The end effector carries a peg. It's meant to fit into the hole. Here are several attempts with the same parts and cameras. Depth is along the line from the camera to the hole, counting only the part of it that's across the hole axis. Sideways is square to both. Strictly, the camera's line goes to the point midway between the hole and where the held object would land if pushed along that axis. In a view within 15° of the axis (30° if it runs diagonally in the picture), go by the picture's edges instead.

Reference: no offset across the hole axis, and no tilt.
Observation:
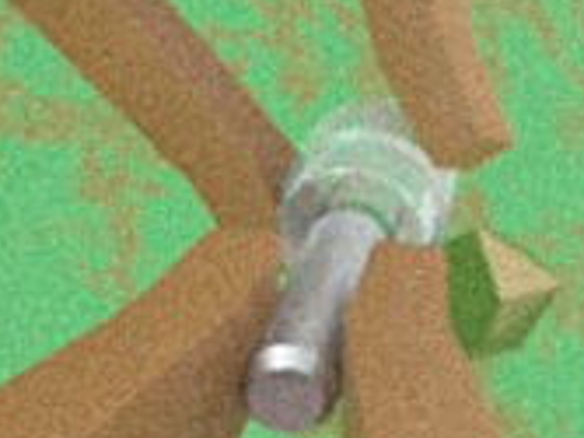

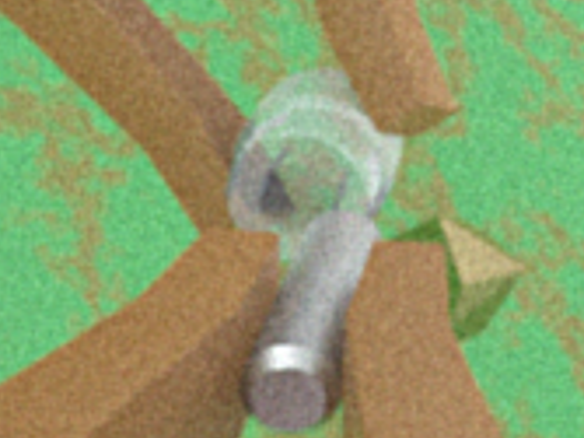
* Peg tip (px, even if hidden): x=344, y=242
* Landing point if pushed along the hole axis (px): x=357, y=207

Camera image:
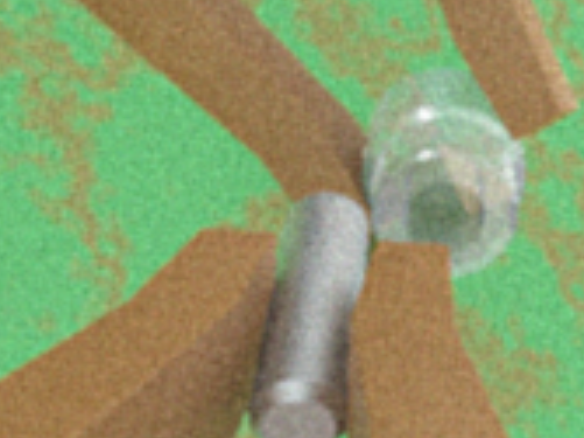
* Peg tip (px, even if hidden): x=327, y=220
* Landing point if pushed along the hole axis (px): x=329, y=208

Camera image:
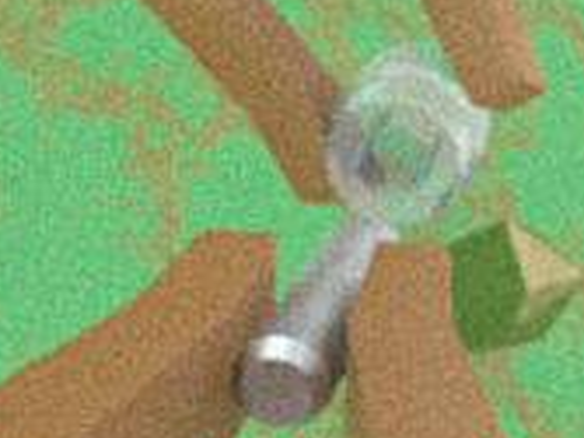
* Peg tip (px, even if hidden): x=365, y=248
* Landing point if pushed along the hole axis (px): x=389, y=198

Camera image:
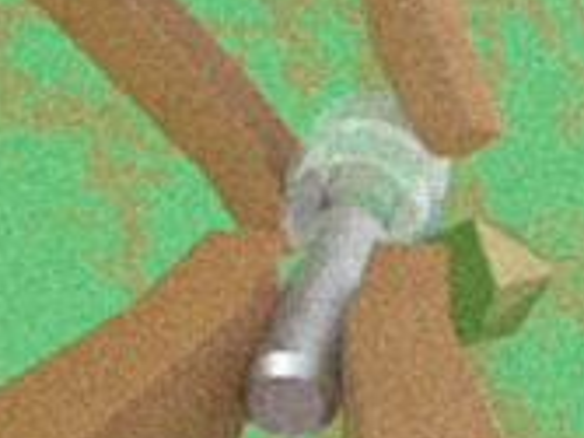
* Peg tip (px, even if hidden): x=349, y=237
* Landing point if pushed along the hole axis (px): x=364, y=200

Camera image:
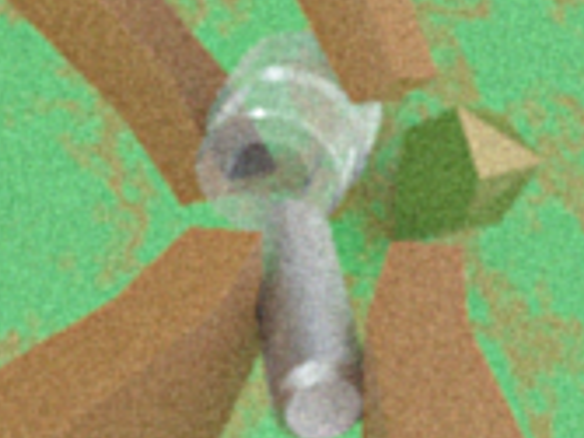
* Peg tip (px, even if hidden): x=286, y=230
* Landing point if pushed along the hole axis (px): x=305, y=186

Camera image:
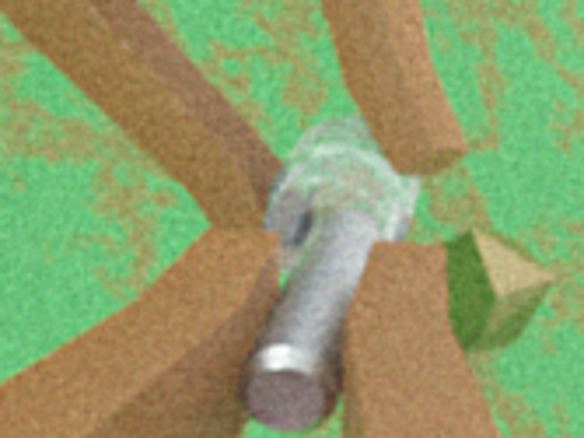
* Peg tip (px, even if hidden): x=349, y=242
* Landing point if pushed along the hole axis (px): x=382, y=164
